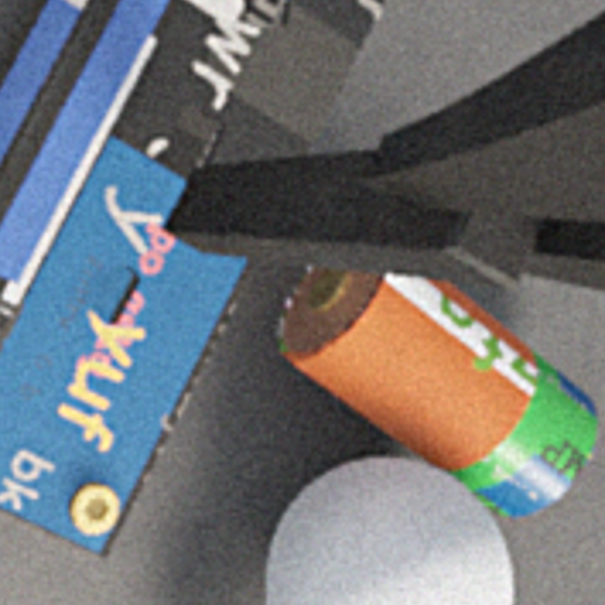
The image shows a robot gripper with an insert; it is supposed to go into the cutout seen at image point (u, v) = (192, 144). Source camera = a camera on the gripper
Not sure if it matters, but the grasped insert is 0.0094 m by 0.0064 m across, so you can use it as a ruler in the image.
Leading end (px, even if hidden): (198, 209)
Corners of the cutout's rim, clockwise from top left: (188, 101), (228, 125), (196, 187), (156, 163)
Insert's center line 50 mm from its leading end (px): (337, 211)
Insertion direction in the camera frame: [-0.39, -0.04, 0.92]
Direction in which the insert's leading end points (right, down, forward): [-0.27, 0.00, 0.96]
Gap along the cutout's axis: 12.6 mm
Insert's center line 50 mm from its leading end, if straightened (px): (401, 232)
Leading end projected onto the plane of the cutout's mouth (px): (161, 205)
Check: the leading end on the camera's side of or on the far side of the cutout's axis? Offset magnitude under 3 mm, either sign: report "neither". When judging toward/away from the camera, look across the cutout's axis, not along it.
Camera's side
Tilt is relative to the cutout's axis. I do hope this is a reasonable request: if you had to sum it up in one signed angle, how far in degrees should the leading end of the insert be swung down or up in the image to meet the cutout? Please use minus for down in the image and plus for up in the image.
+2°
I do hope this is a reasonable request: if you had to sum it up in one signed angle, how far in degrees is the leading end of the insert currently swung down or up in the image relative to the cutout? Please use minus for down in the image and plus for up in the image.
-2°
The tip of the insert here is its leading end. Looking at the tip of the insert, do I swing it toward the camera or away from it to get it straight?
Toward
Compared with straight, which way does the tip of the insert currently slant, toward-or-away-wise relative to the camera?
Away from the camera
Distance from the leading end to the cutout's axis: 9.4 mm
